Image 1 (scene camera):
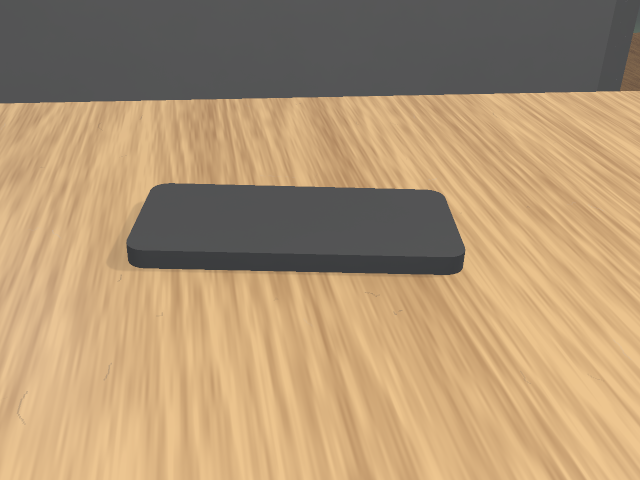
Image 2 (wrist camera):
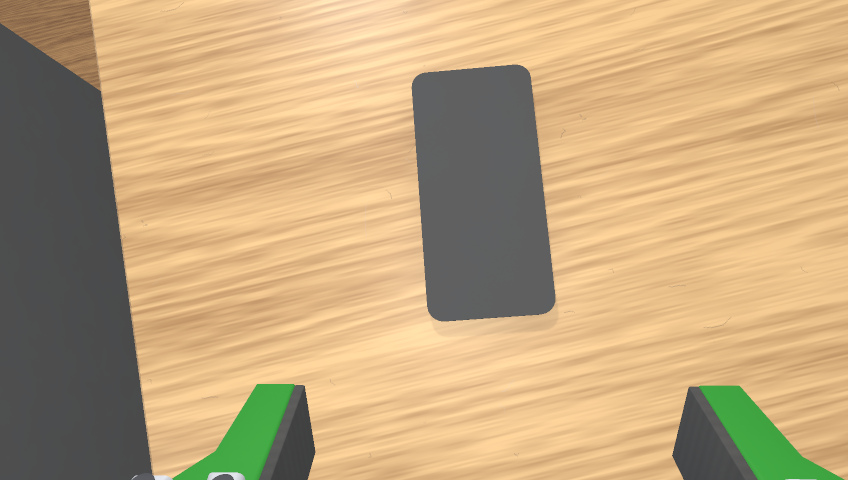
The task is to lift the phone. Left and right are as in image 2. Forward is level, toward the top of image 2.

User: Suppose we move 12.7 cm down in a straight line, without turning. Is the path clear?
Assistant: Yes
